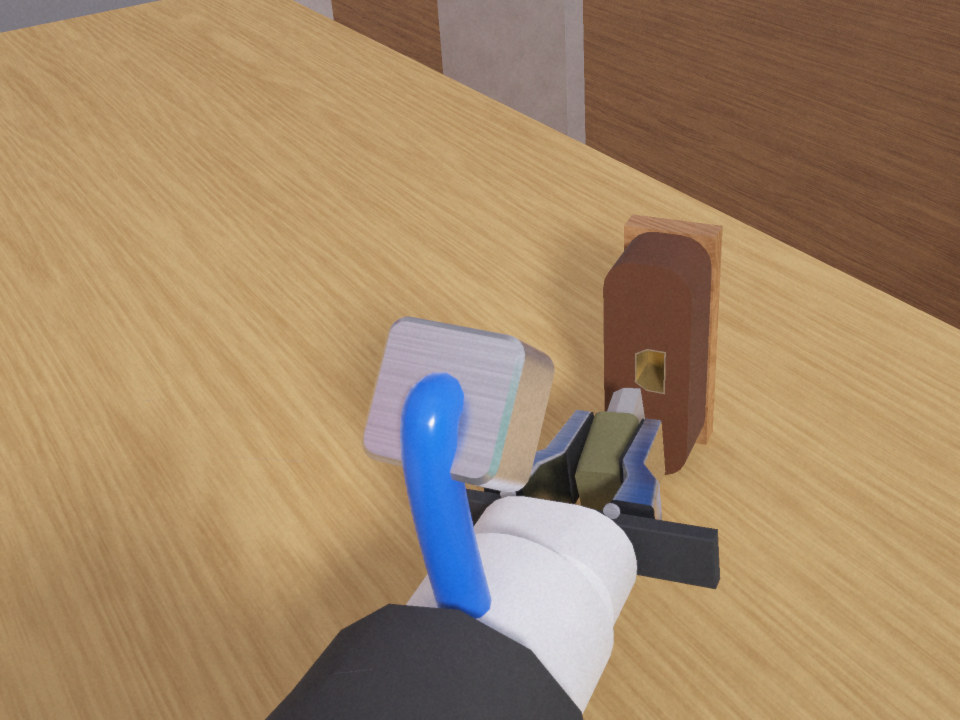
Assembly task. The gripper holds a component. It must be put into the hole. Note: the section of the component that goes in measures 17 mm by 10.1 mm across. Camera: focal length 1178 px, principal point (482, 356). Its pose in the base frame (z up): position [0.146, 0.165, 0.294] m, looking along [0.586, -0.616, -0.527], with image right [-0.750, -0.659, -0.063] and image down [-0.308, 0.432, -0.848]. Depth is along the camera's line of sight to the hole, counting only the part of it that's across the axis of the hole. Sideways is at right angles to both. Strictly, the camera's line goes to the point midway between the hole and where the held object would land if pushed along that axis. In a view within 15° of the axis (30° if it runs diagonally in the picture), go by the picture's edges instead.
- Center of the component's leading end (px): (629, 405)
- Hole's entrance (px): (650, 370)
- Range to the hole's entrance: 45.2 cm
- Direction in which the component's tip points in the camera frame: [0.30, -0.64, 0.71]
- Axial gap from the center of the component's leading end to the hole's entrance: 29.6 mm
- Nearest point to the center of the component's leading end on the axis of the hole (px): (625, 412)
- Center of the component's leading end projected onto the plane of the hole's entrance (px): (654, 363)
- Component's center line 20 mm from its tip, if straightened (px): (611, 436)
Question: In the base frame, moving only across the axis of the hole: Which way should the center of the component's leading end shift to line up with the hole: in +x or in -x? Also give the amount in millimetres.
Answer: +x, 1.5 mm
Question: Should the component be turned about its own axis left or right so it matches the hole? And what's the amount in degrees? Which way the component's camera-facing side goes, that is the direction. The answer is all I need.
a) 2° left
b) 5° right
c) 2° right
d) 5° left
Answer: b
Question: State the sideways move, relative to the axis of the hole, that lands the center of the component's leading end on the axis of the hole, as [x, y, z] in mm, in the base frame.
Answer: [1.5, 0.5, -3.6]
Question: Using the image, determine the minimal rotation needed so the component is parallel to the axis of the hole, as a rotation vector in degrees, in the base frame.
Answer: [8, 2, -6]
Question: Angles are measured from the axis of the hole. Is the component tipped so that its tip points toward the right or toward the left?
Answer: Its tip points toward the left.
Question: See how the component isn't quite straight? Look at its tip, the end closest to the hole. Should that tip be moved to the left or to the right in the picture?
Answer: Right
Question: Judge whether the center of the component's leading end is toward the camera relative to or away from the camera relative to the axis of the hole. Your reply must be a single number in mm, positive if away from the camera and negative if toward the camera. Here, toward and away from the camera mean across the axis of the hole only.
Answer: -3.9
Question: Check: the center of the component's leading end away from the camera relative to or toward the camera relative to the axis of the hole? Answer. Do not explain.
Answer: Toward
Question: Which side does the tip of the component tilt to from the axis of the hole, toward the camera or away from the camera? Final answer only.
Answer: Toward
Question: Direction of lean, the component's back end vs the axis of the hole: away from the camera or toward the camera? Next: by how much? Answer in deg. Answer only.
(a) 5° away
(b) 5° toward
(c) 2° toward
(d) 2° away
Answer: a
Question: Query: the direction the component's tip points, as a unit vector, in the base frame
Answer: [0.39, -0.91, 0.15]
